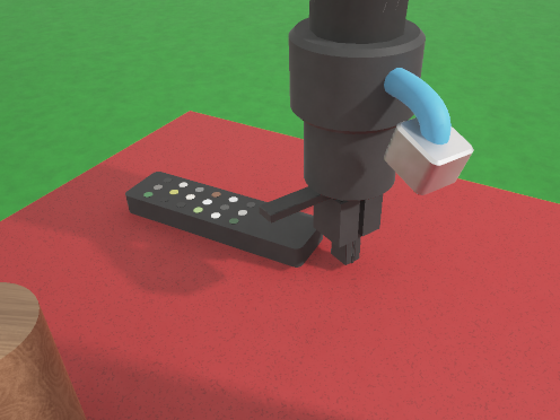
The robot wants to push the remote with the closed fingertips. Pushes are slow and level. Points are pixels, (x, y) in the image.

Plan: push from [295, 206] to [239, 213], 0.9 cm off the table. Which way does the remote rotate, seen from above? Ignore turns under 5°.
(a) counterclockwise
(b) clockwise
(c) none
b
